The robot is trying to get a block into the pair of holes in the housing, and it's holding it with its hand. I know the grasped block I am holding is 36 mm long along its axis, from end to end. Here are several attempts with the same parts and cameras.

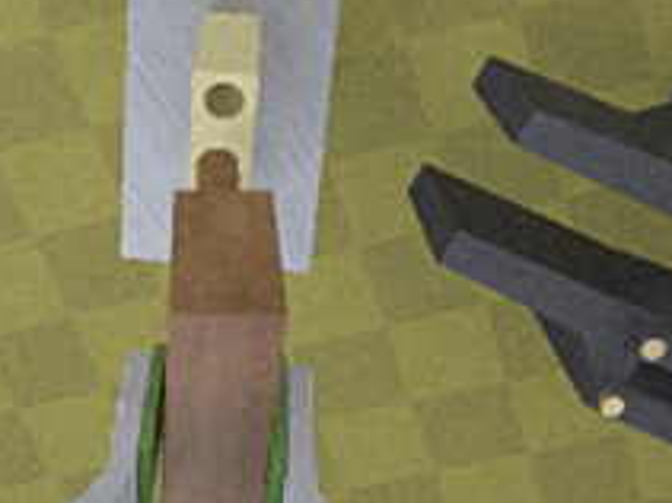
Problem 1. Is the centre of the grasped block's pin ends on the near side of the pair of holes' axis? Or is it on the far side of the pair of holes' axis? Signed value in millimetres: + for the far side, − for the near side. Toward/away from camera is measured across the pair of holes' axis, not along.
3.9
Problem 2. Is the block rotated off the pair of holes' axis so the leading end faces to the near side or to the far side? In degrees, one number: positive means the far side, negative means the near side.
-5
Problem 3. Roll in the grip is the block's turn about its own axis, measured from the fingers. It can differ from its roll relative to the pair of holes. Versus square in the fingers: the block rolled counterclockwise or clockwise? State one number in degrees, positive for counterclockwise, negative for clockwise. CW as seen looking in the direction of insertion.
0

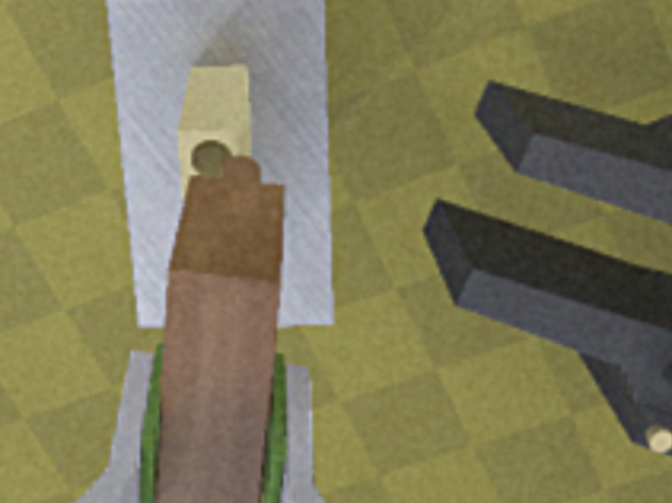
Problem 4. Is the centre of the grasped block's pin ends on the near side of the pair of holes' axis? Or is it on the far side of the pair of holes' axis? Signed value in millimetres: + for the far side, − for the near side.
-0.3
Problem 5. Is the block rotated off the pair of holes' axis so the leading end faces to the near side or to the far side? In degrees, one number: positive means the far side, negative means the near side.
1
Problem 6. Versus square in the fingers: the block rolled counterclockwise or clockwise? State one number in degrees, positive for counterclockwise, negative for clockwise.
0

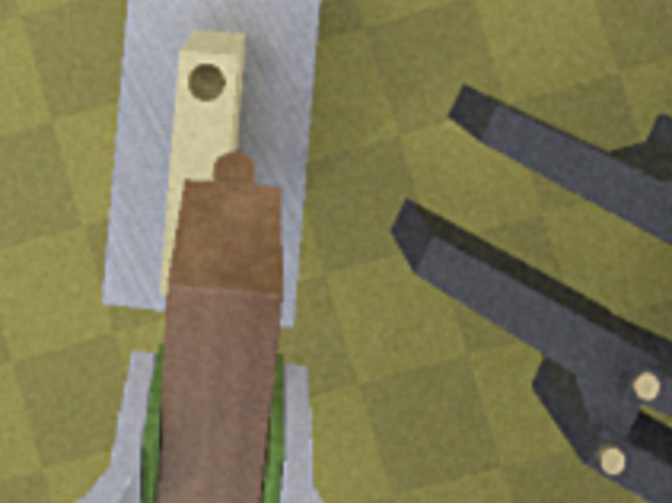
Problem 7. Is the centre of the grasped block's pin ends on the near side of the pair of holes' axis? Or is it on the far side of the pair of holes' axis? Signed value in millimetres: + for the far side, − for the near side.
6.7
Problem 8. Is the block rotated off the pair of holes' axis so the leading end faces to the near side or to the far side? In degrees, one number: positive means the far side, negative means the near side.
-17
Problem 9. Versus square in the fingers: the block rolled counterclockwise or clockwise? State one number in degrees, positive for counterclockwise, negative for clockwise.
0

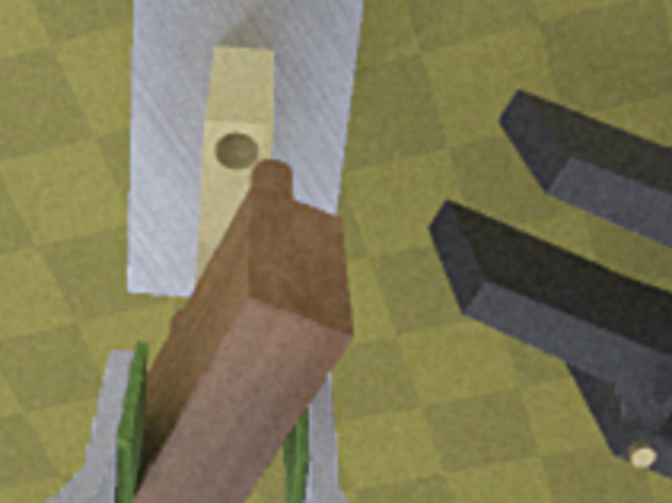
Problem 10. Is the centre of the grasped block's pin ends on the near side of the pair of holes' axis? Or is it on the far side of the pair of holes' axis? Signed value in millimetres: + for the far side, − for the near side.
2.7
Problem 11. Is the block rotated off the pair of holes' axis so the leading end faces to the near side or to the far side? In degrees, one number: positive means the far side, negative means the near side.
0
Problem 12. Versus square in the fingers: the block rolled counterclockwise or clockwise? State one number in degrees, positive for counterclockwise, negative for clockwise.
-20

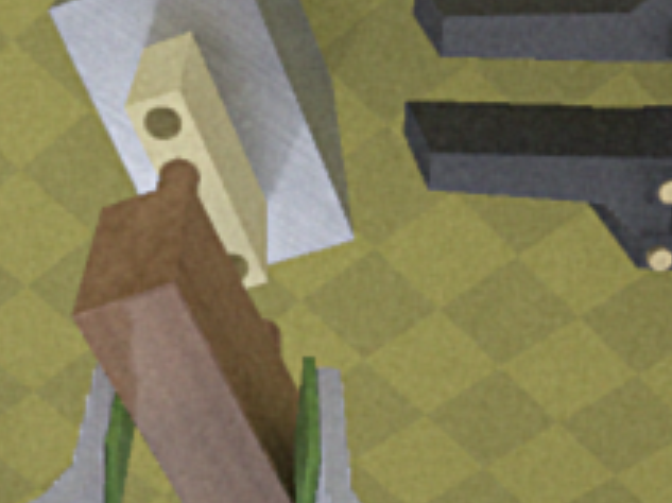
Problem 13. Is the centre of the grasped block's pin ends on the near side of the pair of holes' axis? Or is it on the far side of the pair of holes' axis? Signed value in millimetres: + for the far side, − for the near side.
-2.8
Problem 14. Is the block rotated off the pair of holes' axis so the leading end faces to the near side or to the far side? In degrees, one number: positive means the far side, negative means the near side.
1
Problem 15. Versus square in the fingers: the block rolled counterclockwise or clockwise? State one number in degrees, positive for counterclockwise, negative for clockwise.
27

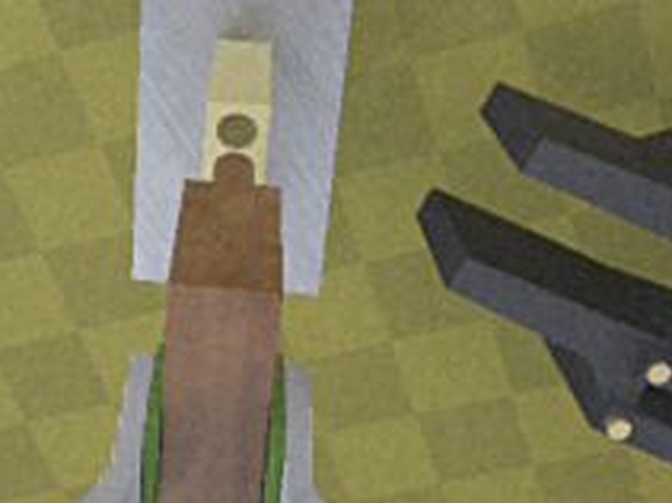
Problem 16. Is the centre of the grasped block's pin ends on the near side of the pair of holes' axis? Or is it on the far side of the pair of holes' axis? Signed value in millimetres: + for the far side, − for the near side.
0.0
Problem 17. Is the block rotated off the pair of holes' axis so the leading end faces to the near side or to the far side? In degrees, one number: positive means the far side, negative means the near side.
0
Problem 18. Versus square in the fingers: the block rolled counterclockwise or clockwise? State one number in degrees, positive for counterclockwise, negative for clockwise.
0

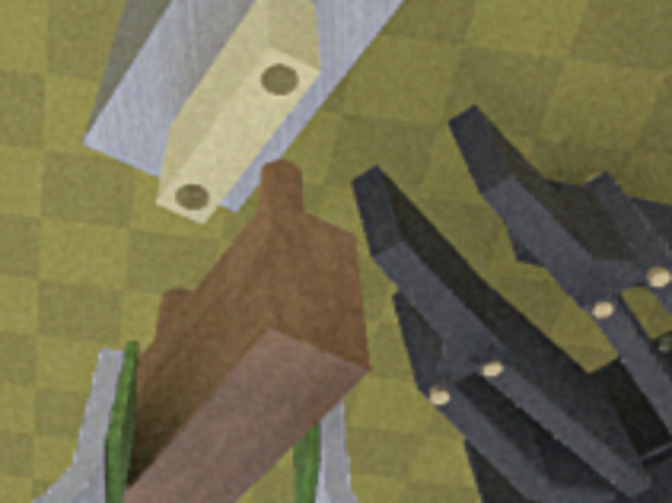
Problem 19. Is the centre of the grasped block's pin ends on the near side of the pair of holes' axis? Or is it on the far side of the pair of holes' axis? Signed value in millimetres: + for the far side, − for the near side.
-0.2
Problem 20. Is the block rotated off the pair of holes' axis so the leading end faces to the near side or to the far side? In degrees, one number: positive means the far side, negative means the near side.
0
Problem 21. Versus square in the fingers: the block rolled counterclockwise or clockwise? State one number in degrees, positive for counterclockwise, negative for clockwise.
-26
